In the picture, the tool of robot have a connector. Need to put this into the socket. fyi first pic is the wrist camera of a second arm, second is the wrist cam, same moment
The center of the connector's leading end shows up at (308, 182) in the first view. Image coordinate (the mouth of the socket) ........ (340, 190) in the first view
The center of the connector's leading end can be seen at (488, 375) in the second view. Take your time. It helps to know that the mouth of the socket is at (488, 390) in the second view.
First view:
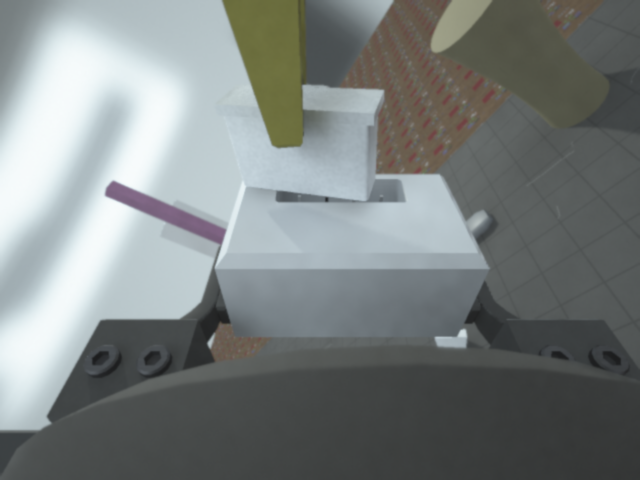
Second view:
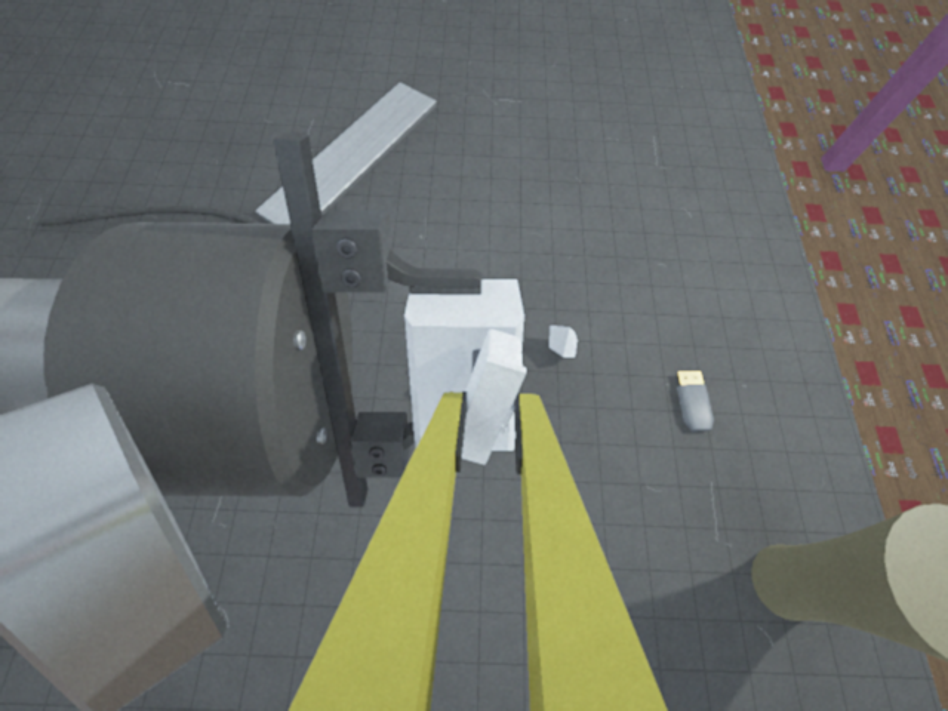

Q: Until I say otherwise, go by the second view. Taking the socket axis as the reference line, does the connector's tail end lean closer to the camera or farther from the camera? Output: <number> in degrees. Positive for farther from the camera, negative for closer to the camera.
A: -4.9
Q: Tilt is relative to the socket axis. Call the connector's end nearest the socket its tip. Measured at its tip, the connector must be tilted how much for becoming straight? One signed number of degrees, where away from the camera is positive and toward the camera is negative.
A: -4.9°
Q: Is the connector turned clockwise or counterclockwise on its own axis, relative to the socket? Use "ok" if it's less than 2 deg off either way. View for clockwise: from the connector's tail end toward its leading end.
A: Clockwise
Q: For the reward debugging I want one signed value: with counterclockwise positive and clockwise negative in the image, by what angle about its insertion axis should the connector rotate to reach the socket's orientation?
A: 17.2°
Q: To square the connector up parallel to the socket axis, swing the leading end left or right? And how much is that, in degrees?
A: 3.2 deg left
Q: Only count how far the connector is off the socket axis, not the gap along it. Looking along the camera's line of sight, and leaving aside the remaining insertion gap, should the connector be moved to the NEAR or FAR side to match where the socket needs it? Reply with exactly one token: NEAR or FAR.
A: FAR
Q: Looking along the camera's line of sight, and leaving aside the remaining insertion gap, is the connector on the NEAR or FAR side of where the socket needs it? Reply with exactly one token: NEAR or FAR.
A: NEAR
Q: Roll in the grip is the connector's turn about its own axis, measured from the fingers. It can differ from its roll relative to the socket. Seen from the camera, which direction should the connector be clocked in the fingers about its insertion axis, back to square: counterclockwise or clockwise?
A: counterclockwise
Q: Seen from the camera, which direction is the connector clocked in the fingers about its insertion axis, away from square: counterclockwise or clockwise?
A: clockwise
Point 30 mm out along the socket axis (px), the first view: (348, 29)
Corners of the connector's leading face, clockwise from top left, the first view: (259, 164), (376, 177), (367, 202), (243, 186)
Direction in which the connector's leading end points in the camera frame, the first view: [0.08, 0.70, 0.71]
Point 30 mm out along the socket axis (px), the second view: (492, 472)
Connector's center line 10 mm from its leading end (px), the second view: (487, 396)
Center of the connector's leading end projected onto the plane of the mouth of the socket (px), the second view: (487, 370)
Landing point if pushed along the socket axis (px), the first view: (309, 190)
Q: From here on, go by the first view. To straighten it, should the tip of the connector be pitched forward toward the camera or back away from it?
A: The tip should be pitched forward toward the camera.
